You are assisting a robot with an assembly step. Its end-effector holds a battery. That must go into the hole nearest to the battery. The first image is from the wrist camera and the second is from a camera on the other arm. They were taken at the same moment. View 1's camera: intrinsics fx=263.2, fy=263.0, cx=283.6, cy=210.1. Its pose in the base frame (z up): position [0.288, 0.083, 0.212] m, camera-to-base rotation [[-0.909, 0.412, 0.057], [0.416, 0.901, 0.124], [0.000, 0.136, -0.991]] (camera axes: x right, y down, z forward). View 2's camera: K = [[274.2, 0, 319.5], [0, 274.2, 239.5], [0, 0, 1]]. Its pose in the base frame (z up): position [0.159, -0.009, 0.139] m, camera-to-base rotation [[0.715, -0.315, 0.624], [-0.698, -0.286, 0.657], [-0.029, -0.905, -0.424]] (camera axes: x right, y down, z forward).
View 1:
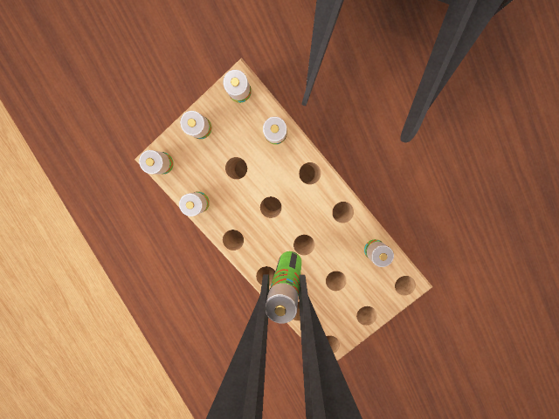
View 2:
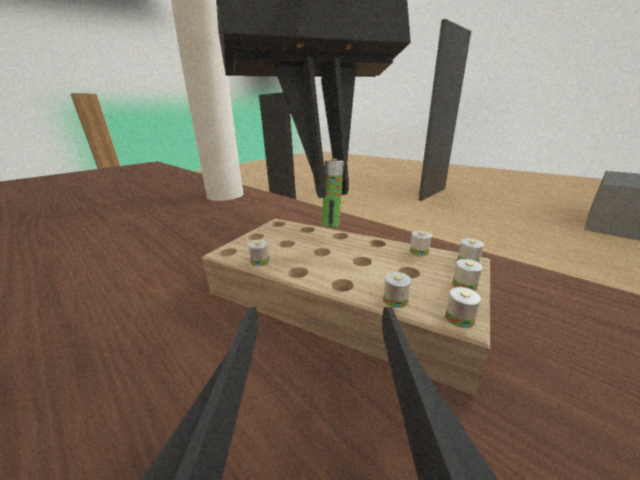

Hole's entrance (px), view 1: (304, 244)
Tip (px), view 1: (290, 261)
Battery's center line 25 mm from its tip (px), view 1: (286, 281)
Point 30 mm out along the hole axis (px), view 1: (308, 258)
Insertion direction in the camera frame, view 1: [0.00, -0.14, 0.99]
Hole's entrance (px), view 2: (321, 252)
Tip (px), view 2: (330, 225)
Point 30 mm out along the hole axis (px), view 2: (320, 217)
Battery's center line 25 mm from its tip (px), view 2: (332, 194)
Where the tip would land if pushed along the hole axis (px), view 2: (330, 247)
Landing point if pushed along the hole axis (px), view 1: (289, 252)

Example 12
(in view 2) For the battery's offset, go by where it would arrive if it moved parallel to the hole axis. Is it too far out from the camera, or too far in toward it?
Too far out from the camera, 8.4 mm.

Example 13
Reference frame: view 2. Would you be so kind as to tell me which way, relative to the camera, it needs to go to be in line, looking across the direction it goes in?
Toward the camera

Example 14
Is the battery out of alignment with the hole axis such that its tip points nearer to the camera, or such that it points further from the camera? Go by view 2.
Nearer

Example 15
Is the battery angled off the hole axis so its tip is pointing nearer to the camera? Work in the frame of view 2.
Yes

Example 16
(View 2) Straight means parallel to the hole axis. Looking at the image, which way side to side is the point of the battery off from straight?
Left

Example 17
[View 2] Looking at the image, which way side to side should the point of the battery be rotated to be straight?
Right

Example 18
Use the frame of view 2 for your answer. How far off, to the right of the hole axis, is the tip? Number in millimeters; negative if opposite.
7.5

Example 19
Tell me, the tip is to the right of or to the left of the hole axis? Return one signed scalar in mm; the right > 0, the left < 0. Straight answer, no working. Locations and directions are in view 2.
7.5

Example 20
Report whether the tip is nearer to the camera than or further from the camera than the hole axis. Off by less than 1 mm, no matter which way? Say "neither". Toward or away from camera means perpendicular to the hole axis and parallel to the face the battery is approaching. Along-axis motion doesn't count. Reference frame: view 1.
Further

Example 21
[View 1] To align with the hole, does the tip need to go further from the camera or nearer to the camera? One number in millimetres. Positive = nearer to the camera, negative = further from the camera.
3.5
